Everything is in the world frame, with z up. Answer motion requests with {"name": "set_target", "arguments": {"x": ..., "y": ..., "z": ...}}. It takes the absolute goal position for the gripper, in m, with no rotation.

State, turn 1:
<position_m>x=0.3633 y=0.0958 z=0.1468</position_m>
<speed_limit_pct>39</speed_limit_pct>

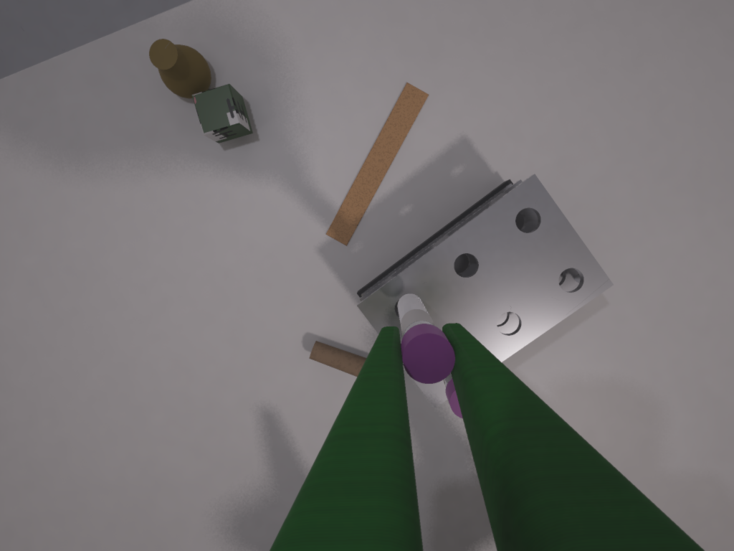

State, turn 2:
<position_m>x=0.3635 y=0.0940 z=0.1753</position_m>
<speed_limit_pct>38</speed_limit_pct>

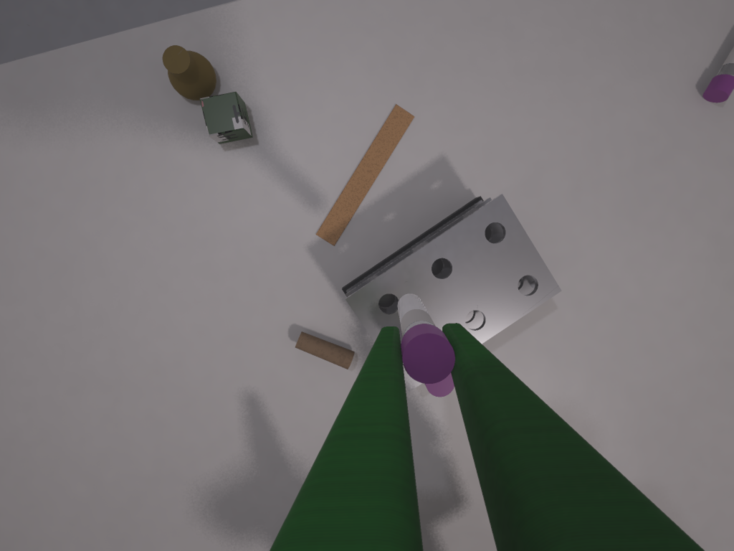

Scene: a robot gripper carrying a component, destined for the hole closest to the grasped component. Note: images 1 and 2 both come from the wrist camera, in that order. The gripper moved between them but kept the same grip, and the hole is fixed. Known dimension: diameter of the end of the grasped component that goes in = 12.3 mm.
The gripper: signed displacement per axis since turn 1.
x=0.0002 y=-0.0018 z=0.0285
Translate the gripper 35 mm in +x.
{"name": "set_target", "arguments": {"x": 0.3985, "y": 0.0940, "z": 0.1753}}
